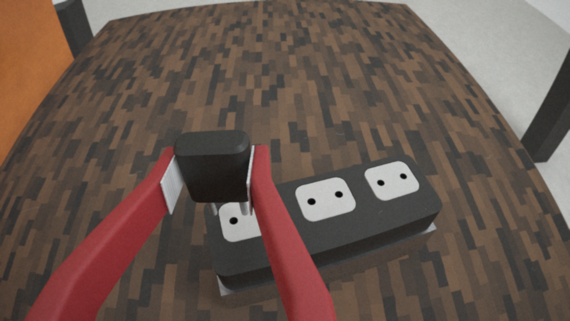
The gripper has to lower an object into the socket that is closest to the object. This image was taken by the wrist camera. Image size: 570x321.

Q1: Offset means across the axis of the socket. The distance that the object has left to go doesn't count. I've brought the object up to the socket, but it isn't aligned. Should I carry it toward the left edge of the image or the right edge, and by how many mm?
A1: The right edge, 11 mm
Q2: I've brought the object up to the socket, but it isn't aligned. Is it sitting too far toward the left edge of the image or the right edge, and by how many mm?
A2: The left edge, 11 mm
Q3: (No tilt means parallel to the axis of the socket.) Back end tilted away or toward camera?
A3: away
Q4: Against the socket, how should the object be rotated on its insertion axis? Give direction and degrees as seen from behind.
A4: Anticlockwise 16°
